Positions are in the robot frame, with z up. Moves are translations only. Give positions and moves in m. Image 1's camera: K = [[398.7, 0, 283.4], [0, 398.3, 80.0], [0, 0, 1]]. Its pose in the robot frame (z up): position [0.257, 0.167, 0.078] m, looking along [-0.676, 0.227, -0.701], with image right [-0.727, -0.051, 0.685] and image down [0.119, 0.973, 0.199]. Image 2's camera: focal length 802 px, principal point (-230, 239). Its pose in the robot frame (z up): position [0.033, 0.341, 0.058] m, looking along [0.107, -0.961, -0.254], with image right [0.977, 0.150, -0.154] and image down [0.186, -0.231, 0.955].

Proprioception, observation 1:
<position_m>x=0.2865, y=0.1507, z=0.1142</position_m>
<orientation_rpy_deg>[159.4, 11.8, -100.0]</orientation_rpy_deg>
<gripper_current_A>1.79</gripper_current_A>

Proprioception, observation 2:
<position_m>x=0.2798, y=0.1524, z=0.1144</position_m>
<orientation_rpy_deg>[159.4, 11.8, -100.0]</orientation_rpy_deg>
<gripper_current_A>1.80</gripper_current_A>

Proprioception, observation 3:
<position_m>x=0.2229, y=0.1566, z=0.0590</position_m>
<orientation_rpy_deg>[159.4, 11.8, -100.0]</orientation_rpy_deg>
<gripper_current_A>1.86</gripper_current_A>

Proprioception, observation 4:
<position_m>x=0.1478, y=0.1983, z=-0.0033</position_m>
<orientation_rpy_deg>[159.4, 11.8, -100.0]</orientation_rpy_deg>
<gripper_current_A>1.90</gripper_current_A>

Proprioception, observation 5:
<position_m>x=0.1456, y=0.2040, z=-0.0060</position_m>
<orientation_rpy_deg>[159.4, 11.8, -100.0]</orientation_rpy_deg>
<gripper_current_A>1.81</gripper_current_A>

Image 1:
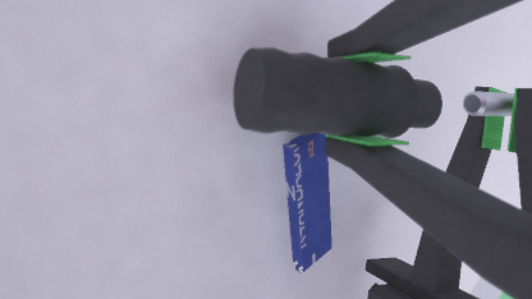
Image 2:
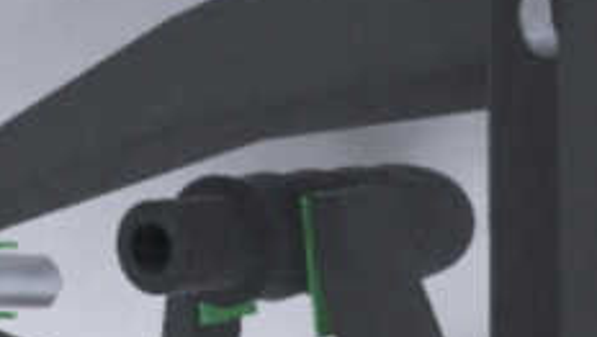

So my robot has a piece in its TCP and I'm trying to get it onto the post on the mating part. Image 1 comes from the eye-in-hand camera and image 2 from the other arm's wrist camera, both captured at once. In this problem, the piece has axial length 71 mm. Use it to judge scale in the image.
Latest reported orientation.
[159.4, 11.8, -100.0]
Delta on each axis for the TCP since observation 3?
x=-0.0773, y=0.0474, z=-0.0650
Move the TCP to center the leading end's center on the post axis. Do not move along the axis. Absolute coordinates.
x=0.1465, y=0.2015, z=0.0006
